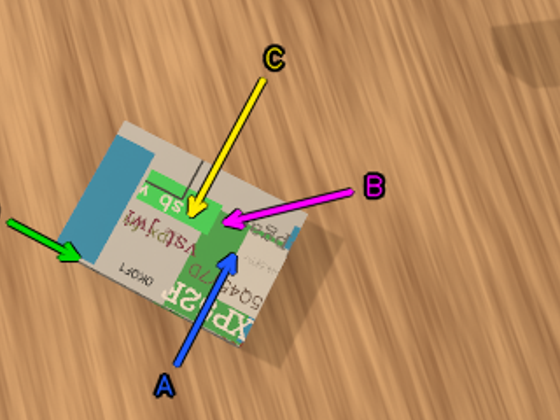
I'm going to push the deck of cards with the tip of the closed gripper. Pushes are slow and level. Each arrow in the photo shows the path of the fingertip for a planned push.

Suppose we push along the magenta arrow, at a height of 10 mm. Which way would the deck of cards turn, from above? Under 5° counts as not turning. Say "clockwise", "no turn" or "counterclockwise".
clockwise
